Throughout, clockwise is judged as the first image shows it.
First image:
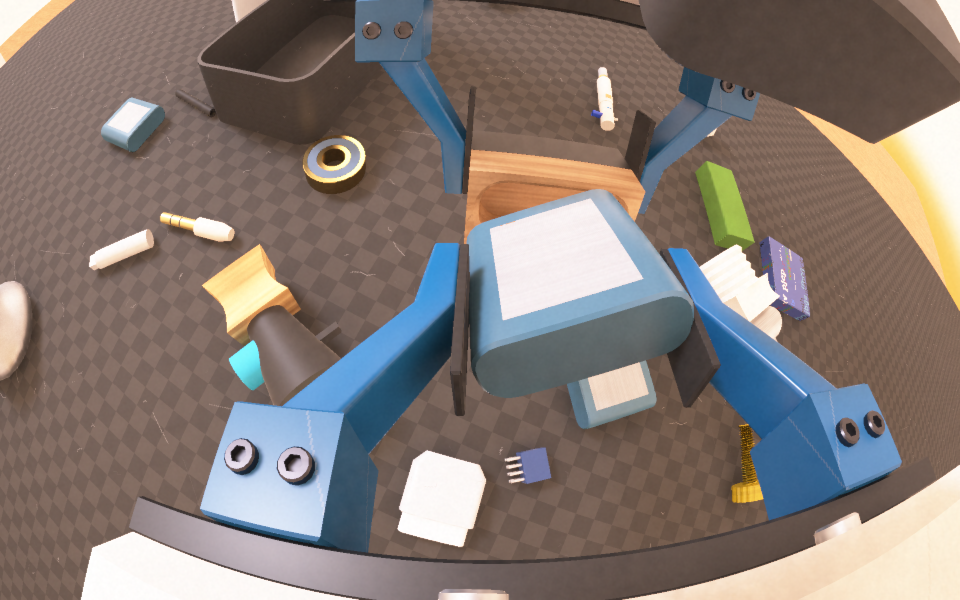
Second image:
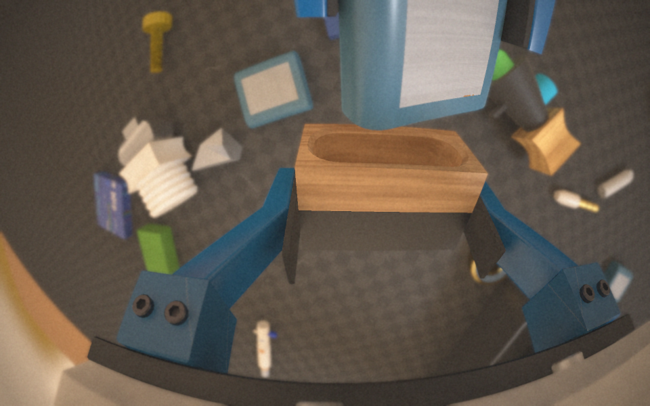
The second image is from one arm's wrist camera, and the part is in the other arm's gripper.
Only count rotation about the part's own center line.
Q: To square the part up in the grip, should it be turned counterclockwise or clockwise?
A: Clockwise

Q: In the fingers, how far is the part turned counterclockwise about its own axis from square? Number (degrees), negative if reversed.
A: 19
